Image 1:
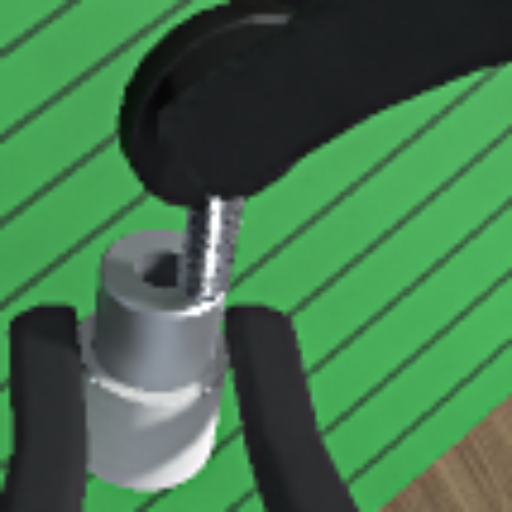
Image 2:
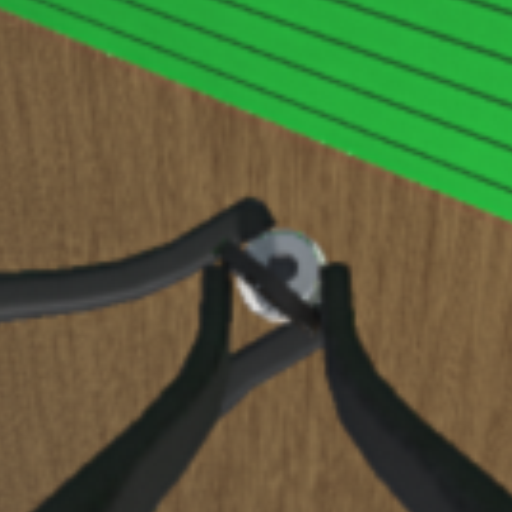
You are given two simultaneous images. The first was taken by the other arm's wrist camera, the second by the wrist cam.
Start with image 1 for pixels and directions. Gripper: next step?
Move the held bolt 3.8 mm to the left and 3.6 mm away from the viewer. Then slide it straight in.
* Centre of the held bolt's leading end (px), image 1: [203, 284]
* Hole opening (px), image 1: [164, 269]
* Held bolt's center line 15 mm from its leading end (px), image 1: [223, 156]
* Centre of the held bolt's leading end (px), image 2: [269, 295]
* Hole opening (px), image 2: [282, 267]
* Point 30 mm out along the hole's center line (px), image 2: [282, 249]
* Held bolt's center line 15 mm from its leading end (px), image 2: [268, 289]
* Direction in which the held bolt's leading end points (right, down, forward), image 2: [0.11, 0.14, 0.98]
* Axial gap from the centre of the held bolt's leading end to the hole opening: 2.0 mm
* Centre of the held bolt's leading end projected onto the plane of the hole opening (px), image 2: [269, 296]
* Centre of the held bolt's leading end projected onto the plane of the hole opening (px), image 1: [200, 300]
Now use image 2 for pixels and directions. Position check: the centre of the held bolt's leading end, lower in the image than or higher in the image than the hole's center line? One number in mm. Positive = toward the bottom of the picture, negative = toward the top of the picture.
+4.8
